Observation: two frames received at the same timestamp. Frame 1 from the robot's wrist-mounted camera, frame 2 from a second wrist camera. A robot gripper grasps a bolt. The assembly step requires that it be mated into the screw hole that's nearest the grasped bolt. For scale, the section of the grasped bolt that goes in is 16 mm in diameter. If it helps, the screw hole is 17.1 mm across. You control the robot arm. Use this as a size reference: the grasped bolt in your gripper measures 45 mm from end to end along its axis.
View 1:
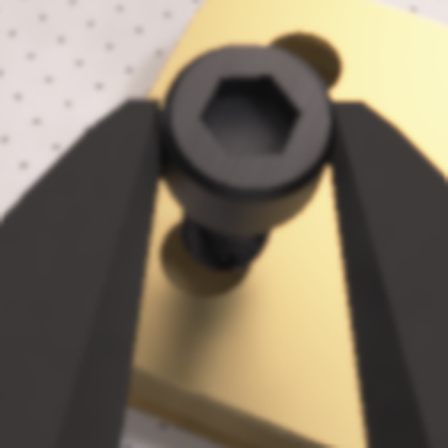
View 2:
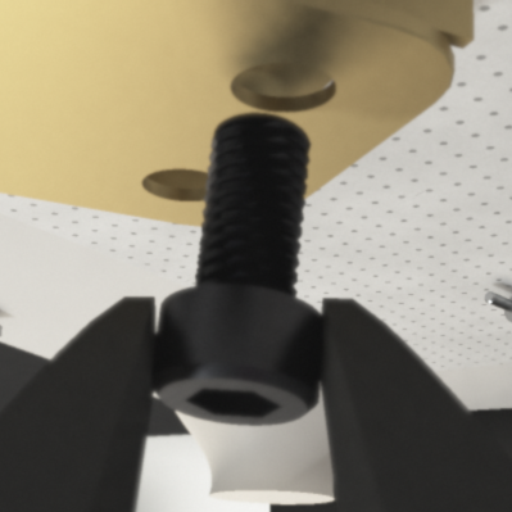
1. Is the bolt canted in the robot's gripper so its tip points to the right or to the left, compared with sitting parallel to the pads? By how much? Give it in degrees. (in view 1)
Left, 5°

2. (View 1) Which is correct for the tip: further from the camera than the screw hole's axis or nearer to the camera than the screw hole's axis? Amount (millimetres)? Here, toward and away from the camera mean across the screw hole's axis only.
Further, 0.1 mm

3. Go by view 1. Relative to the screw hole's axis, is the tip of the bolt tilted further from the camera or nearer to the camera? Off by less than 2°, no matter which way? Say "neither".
Further

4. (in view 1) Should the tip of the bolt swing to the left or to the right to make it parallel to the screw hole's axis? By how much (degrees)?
Right, 4°

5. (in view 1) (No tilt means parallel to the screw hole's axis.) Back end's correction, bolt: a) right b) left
b
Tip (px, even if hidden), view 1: (225, 231)
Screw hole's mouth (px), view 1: (206, 254)
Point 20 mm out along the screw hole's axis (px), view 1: (206, 199)
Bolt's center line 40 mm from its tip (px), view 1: (247, 130)
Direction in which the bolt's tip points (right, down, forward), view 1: [-0.10, 0.41, 0.90]
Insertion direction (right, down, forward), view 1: [-0.04, 0.52, 0.85]
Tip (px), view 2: (261, 138)
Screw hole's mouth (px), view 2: (283, 88)
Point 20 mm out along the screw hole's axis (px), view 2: (280, 205)
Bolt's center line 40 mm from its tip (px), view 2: (236, 373)
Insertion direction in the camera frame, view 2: [0.03, -0.97, 0.23]
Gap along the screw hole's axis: 8.6 mm
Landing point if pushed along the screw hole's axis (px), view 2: (263, 88)
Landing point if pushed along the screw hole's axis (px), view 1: (224, 253)
